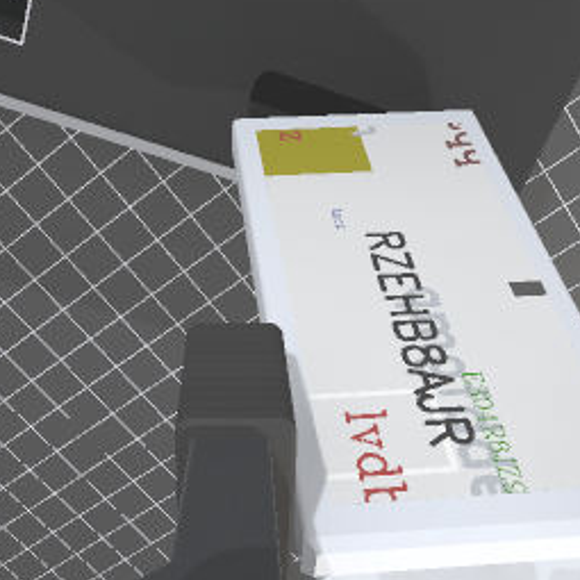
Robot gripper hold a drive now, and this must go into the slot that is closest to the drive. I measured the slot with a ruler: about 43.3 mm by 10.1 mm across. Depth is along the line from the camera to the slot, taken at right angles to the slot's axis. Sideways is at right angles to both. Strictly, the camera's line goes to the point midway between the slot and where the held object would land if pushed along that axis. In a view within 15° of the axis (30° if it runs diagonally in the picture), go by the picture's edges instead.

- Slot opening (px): (369, 136)
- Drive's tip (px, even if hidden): (351, 128)
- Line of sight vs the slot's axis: 17°
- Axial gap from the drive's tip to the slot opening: 5.0 mm
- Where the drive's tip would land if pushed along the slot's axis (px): (347, 121)
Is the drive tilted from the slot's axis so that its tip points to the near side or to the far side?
Near side
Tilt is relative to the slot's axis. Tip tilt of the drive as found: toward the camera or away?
As found, the tip is tilted 17° toward the camera.
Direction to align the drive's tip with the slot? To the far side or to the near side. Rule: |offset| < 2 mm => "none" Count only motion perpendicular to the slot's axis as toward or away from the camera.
Far side
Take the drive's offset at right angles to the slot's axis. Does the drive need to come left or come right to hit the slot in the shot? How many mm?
Right, 2.2 mm
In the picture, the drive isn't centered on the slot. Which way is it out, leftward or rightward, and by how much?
Leftward, 2.2 mm
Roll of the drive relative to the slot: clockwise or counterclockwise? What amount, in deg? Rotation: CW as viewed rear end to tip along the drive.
Counterclockwise, 18°
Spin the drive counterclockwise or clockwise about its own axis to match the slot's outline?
Clockwise
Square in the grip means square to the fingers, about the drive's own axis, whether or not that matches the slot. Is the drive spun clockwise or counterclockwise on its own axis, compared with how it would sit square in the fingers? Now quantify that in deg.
0°
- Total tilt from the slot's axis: 17°
